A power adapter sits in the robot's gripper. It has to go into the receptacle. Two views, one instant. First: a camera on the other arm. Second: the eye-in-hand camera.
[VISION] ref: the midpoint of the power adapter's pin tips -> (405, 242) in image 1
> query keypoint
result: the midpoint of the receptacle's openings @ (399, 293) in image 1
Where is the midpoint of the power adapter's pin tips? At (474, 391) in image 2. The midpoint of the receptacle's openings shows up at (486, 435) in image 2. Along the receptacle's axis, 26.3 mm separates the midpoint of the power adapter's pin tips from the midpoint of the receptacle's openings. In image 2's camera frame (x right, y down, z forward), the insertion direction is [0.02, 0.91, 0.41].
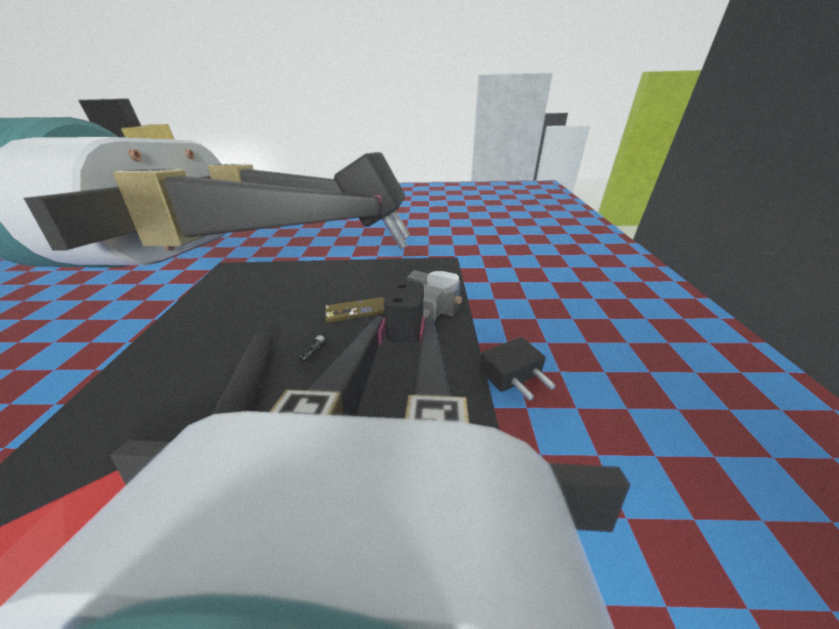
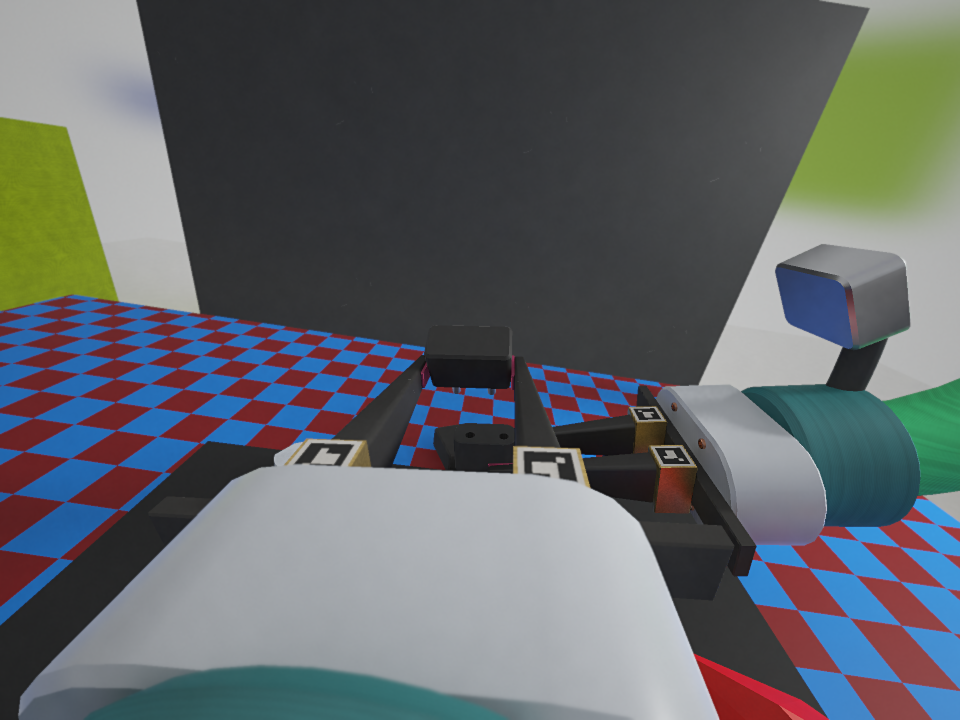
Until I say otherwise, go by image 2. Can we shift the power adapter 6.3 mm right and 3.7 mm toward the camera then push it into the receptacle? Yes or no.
No. Swing the power adapter's rear end 30° away from the camera, pivoting on its tip. Then make that move, and push it straight in.
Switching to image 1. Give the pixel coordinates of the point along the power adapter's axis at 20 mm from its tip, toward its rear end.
(385, 207)
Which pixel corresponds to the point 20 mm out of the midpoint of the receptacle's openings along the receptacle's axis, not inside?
(398, 257)
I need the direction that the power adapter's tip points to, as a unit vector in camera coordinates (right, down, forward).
[0.49, 0.78, 0.39]
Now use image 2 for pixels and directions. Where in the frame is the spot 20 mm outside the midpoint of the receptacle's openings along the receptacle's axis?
(486, 404)
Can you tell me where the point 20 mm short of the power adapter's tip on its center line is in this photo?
(472, 370)
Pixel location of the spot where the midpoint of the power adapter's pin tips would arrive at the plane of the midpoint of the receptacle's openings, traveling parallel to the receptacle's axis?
(475, 432)
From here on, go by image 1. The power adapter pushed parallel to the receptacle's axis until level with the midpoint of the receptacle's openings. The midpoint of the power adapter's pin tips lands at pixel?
(406, 288)
